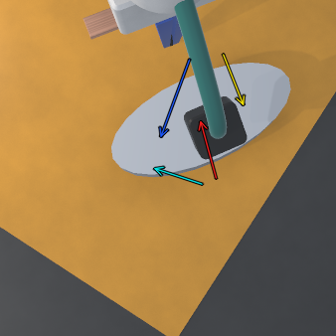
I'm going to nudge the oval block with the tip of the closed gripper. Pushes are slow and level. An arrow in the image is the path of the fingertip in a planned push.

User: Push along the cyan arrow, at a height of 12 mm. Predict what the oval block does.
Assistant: It slides, and turns clockwise by about 10° (seen from above).

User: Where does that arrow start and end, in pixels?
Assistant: From (202, 184) to (154, 168)
